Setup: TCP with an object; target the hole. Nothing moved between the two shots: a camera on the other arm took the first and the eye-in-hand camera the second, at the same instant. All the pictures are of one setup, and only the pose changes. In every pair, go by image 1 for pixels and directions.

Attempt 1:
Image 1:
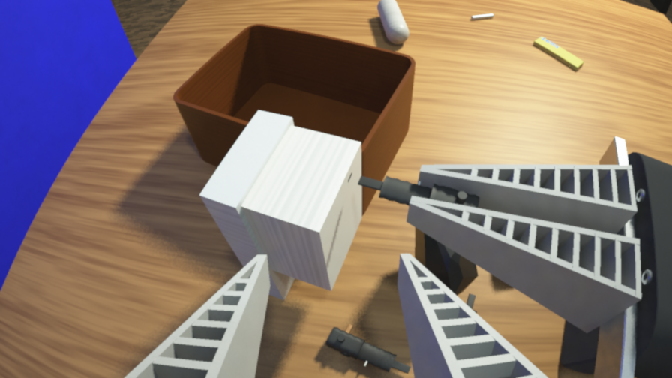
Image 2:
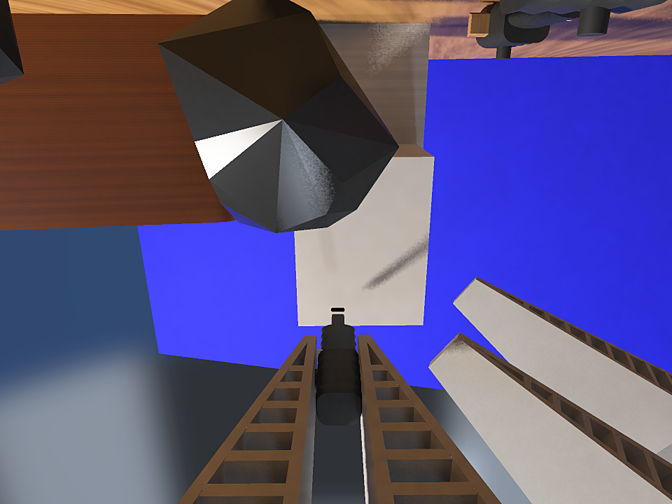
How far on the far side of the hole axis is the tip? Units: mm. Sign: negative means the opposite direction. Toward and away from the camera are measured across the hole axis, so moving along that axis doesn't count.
0
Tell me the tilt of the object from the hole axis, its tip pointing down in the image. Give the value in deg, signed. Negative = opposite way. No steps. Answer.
0.0
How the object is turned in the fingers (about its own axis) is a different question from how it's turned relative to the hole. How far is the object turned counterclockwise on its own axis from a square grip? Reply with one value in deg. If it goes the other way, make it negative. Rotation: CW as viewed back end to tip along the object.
0.0
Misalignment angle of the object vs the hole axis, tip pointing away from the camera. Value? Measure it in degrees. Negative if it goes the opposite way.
0.0
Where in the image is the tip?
(359, 180)

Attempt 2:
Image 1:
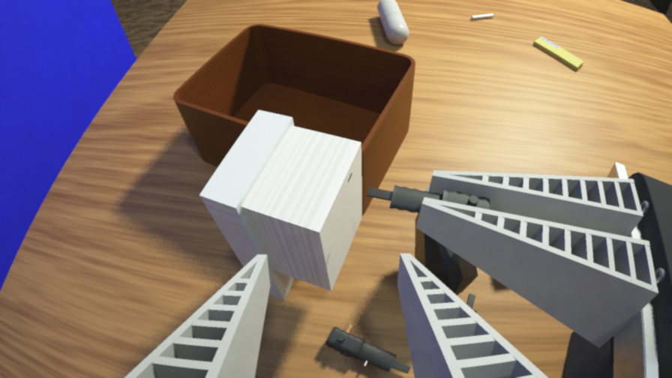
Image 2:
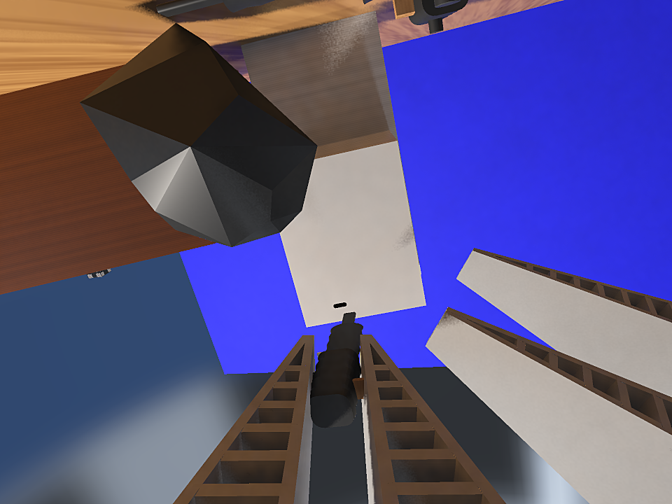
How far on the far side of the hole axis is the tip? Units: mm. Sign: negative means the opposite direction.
-2
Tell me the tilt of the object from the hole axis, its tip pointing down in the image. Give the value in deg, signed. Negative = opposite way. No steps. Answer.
4.7
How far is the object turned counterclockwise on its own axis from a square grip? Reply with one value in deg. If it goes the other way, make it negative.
13.0
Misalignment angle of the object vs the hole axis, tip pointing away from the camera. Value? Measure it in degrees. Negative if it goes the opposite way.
-3.1
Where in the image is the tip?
(367, 191)
